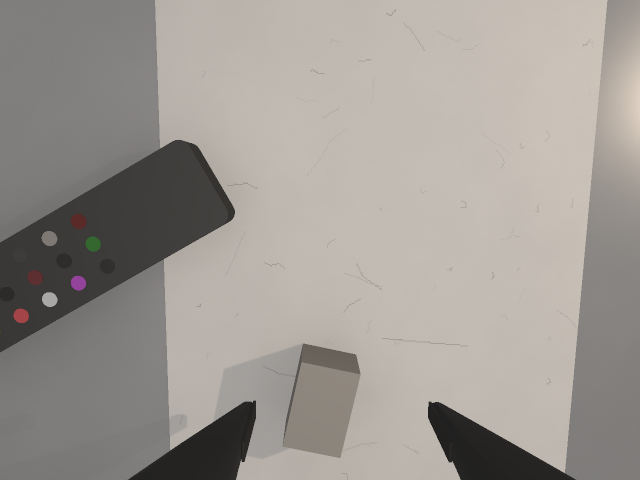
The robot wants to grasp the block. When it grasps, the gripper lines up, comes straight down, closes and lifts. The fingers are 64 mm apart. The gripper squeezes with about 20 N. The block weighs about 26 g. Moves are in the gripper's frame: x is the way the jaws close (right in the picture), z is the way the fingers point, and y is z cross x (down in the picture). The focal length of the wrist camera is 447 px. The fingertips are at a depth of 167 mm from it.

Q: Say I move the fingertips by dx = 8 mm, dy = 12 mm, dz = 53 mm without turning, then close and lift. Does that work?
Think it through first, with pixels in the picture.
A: Open fingertips: (286, 376) and (416, 377)
Their height above the table: 12 mm
Way in: clear.
The fingers overlap it by 12 mm from their tips.
Width at the pads: 31 mm
Once gripped, the pads press on it about 10° from head-on.
Weight: about 26 g
Center of mass: (320, 398), 12 mm horizontally from the middle of where it's gripped
The pads can hold that.
Answer: Yes
